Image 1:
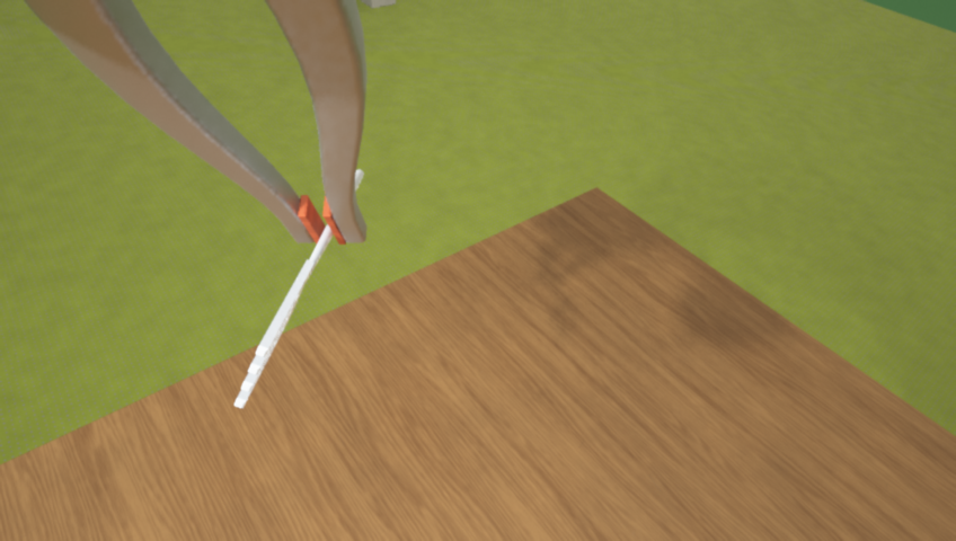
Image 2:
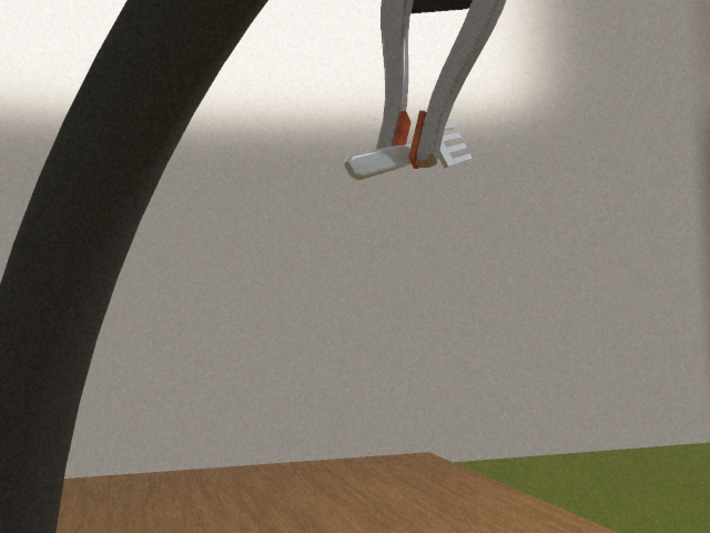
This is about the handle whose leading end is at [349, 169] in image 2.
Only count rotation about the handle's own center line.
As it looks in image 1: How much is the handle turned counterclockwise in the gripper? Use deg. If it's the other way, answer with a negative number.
-27.8

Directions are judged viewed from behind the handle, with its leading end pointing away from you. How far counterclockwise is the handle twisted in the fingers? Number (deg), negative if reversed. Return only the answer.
-27.8

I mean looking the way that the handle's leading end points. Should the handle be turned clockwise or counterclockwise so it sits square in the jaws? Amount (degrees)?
counterclockwise, 27.8°

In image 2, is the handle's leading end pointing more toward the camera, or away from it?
toward
